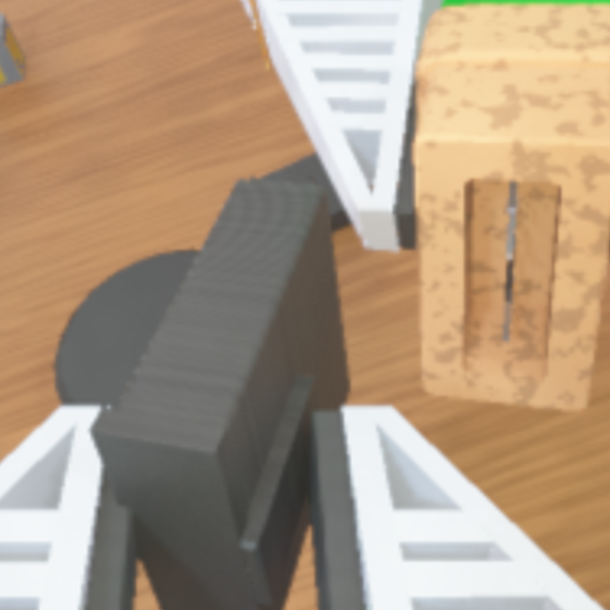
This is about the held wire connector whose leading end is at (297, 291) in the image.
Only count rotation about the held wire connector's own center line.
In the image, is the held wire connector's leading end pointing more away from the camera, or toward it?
Away
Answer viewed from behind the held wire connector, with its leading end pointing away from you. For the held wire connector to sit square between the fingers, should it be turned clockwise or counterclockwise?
Clockwise
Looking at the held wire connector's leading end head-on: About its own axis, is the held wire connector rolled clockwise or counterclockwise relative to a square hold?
Clockwise
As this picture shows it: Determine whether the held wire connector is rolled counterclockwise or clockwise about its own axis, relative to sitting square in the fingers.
Counterclockwise
